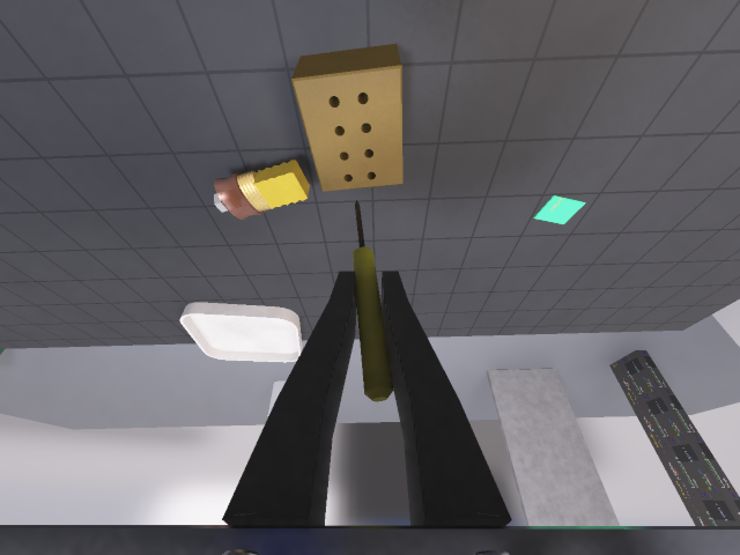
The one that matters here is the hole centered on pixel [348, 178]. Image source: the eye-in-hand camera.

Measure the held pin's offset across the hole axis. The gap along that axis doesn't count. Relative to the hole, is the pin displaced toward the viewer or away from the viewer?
Toward the viewer
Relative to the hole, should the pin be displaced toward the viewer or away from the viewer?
Away from the viewer
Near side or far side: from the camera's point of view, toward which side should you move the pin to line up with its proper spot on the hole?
Far side
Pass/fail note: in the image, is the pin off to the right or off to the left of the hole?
Off to the right
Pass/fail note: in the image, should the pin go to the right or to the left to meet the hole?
To the left
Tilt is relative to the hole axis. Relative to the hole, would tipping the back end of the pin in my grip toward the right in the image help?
No
